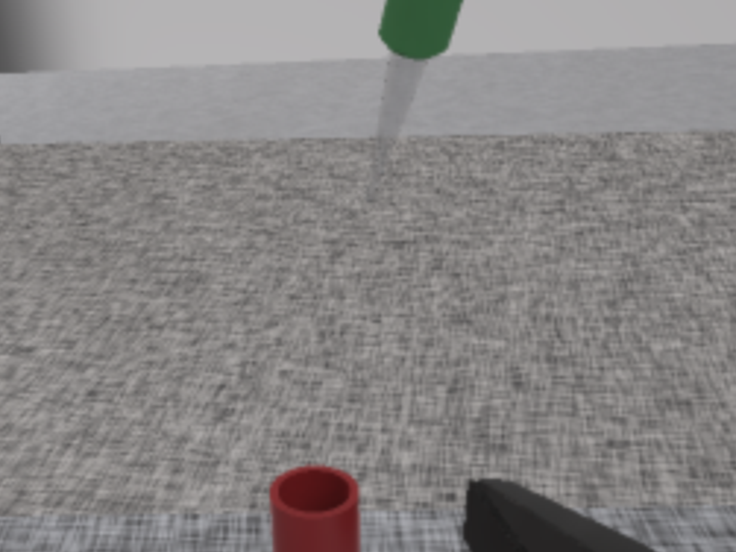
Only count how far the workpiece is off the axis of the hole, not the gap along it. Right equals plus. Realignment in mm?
-9.0 mm
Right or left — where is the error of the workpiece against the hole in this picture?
Right
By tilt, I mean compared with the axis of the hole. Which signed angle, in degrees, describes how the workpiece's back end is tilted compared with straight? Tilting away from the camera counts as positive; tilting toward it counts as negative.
-20.7°
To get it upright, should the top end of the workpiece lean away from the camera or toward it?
away
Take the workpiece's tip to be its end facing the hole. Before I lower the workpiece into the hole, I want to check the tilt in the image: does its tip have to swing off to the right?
Yes
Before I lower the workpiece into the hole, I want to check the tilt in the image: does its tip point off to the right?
No
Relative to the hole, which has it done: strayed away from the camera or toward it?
away
